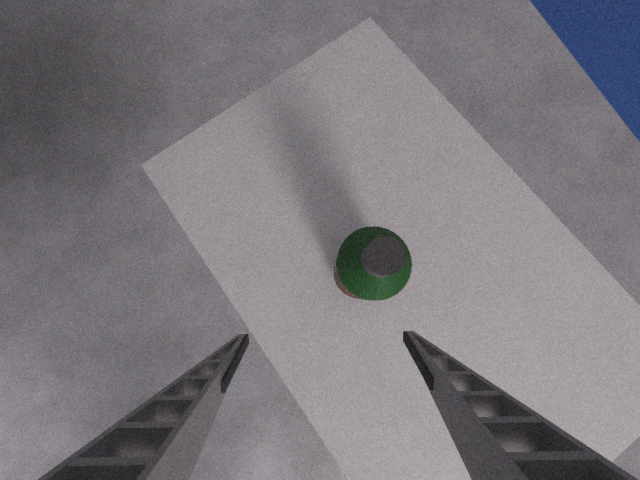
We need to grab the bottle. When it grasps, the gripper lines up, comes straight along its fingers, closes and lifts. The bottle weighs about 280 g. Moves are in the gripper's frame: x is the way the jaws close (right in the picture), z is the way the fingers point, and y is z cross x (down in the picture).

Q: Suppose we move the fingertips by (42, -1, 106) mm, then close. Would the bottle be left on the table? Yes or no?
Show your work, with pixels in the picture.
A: Open fingertips: (327, 275) and (417, 273)
Their height above the table: 101 mm
Way in: clear.
The fingers overlap it by 24 mm from their tips.
Width at the pads: 61 mm
Once gripped, the pads press on it about 15° from head-on.
Weight: about 280 g
Center of mass: (366, 267)
The pads can hold that.
Answer: No

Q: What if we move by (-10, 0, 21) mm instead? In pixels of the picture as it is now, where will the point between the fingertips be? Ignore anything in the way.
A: (307, 319)

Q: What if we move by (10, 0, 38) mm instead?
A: (341, 307)
